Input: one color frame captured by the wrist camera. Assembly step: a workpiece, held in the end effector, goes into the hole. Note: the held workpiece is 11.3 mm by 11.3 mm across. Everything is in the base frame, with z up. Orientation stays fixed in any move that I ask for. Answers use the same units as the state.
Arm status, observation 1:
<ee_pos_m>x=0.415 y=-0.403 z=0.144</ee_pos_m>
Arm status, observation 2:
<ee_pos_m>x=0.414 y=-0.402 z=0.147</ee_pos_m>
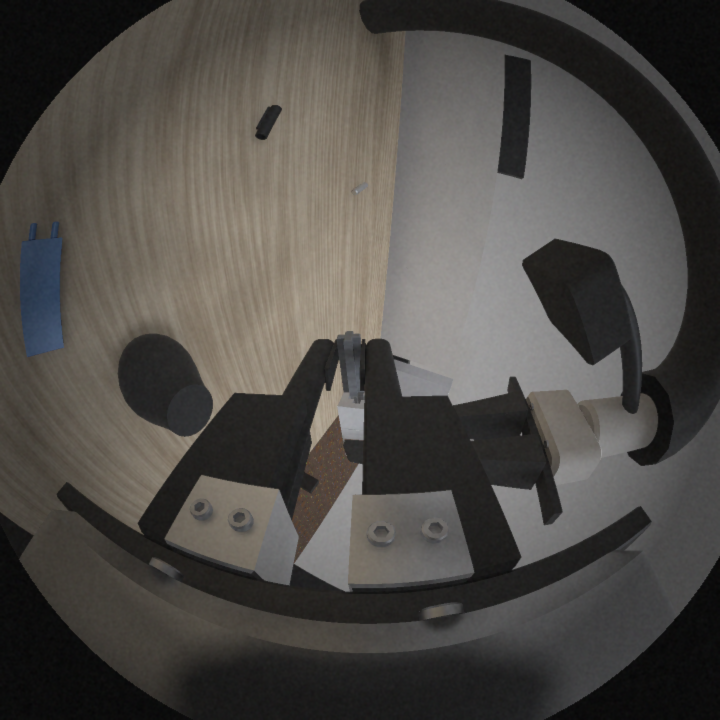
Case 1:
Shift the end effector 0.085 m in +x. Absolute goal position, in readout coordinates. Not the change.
x=0.499 y=-0.402 z=0.147
